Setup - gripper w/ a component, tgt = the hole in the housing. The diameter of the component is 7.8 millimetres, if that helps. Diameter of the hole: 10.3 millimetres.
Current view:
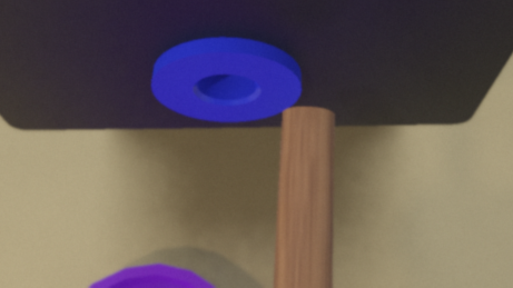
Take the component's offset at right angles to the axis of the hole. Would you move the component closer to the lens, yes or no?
No
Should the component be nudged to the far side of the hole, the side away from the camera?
Yes
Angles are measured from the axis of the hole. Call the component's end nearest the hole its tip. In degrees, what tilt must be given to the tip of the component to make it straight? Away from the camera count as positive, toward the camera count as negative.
+11°
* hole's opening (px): (227,90)
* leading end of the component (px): (308,113)
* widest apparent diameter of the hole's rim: 59 px
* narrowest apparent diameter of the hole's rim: 27 px
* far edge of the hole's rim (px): (228,103)
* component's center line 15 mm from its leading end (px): (305,221)
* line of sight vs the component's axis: 76°
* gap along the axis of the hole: 8.2 mm
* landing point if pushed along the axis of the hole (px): (306,65)
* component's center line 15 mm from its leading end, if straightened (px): (313,218)
